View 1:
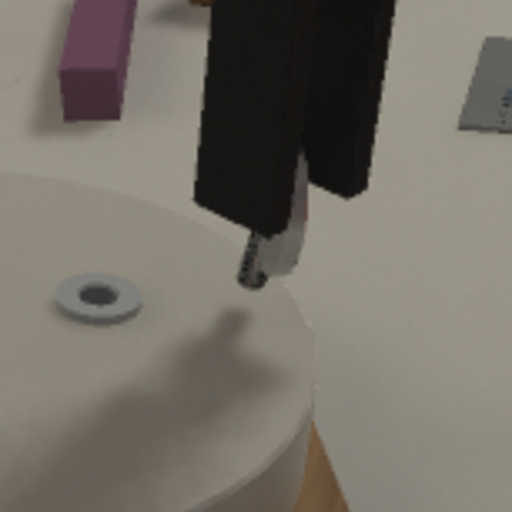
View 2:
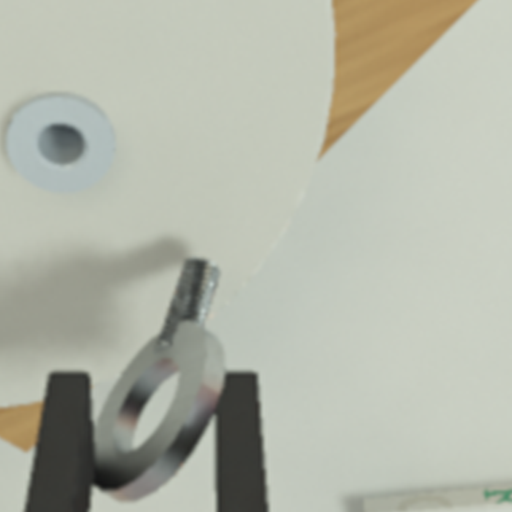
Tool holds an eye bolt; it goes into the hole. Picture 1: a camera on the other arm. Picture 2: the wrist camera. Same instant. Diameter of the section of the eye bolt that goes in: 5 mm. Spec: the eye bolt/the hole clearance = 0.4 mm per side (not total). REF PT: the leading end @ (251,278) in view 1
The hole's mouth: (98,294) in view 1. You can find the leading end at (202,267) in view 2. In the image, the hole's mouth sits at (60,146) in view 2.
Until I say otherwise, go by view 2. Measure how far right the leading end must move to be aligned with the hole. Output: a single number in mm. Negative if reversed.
-19.0
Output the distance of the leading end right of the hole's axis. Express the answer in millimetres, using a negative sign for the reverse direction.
19.0
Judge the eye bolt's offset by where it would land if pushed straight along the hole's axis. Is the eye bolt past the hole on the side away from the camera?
Yes
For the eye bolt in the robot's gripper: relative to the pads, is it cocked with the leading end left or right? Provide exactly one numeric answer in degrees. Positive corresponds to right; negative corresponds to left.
15.7
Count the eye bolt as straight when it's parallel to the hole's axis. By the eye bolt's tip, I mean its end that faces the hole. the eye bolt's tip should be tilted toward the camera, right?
no
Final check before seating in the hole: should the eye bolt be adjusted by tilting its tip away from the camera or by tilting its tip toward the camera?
It should be adjusted by tilting its tip 23.4° away from the camera.
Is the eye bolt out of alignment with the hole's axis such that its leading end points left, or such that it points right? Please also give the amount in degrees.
Right, 13.3 deg
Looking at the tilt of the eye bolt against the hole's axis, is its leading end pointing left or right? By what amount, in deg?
Right, 13.3 deg
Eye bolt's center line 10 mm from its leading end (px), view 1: (264,241)
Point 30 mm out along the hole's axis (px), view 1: (110,114)
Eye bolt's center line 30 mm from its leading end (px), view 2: (131,483)
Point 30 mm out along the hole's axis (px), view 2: (28,288)
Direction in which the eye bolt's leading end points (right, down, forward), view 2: [0.27, -0.76, 0.59]
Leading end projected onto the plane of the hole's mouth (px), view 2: (202,253)
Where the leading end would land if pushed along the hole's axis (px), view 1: (249,295)
